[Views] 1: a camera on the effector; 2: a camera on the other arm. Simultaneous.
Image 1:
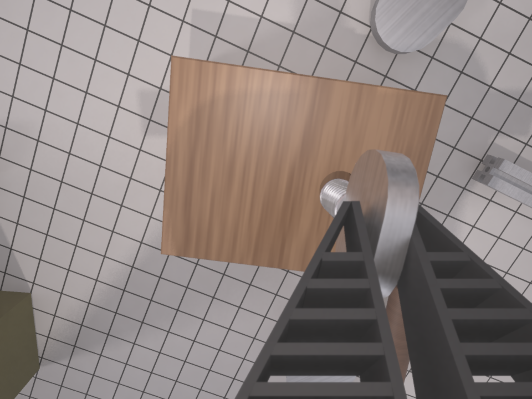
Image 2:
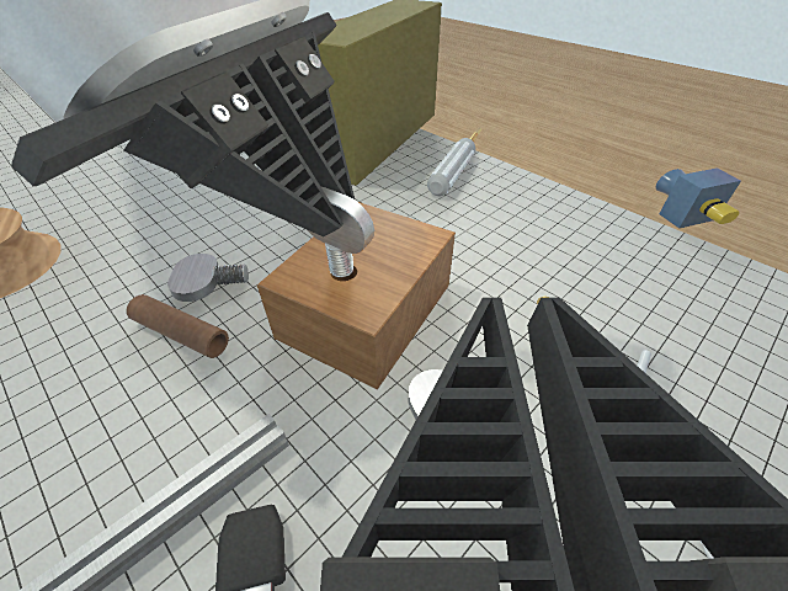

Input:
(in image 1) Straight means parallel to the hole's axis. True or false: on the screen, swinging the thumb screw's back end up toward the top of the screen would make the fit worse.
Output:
True
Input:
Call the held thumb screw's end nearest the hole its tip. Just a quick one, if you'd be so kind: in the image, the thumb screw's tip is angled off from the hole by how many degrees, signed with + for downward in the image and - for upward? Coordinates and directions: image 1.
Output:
+2°
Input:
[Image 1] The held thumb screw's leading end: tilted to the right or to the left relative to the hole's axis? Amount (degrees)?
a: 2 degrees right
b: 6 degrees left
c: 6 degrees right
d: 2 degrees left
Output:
b
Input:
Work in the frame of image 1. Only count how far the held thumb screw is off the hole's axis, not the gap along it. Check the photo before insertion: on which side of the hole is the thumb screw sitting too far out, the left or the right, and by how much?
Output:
The left, 0.7 mm
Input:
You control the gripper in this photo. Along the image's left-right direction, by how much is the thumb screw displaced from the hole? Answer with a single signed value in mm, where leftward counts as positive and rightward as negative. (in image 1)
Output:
+0.7 mm
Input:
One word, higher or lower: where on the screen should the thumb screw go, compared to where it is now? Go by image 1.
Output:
higher
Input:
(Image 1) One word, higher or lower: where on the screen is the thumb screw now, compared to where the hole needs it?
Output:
lower
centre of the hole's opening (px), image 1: (339, 190)
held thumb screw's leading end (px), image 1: (336, 195)
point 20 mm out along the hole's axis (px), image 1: (356, 213)
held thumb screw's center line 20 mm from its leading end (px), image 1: (362, 217)
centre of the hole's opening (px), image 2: (343, 272)
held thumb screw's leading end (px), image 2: (341, 269)
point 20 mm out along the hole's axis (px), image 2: (339, 231)
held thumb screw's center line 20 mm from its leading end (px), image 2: (336, 232)
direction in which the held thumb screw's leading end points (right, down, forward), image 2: [0.01, 0.64, 0.77]
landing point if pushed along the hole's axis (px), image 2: (341, 270)
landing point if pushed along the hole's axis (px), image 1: (336, 194)
